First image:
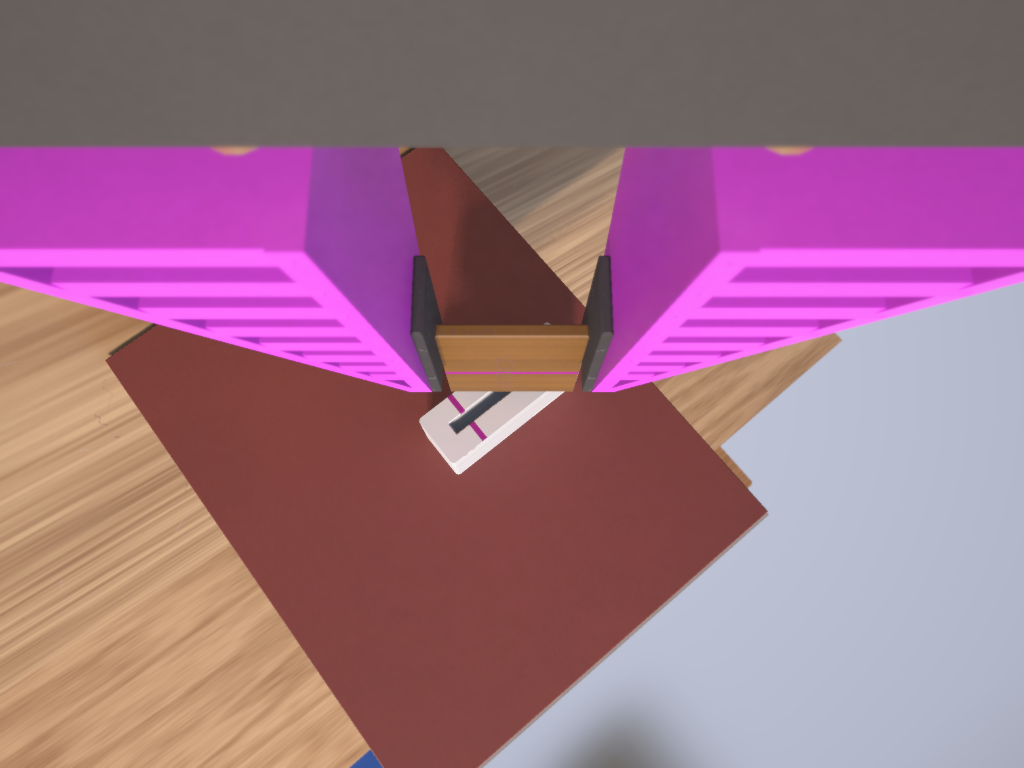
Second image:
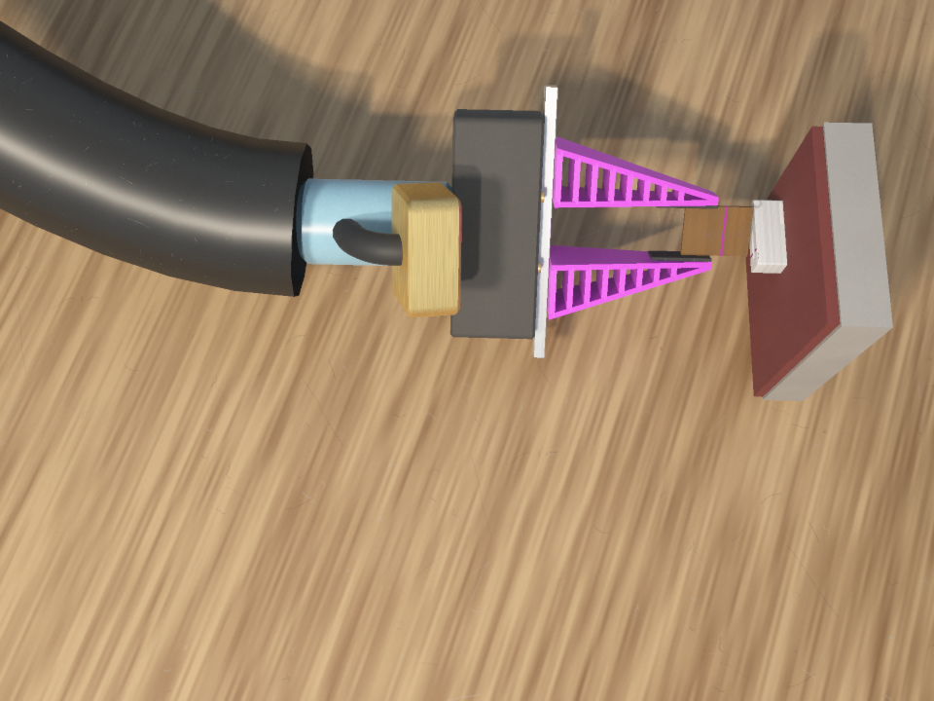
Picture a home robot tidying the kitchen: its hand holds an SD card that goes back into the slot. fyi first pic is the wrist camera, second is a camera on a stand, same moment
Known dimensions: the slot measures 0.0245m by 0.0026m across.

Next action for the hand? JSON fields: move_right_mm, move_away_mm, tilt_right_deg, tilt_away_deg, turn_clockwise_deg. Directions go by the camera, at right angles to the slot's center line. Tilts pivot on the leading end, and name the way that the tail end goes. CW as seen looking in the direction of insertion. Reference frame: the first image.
{"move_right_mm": -2.1, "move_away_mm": -0.4, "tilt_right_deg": 0, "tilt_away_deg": 0, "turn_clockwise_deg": -39}

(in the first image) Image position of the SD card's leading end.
[512, 386]

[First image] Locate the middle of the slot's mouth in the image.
[501, 390]

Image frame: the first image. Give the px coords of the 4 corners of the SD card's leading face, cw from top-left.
[451, 381], [572, 381], [572, 391], [451, 391]

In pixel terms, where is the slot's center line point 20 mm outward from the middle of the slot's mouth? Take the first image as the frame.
[499, 359]

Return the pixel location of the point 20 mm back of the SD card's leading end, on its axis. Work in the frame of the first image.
[512, 354]

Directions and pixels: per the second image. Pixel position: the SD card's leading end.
[750, 231]

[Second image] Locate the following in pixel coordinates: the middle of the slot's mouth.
[752, 236]

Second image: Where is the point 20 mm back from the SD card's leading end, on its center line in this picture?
[708, 230]

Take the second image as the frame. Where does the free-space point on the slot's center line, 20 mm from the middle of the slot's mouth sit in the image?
[710, 235]

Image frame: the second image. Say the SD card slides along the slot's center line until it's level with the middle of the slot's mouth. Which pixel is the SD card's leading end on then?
[752, 231]

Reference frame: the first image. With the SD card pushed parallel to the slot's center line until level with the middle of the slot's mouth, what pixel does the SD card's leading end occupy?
[512, 388]
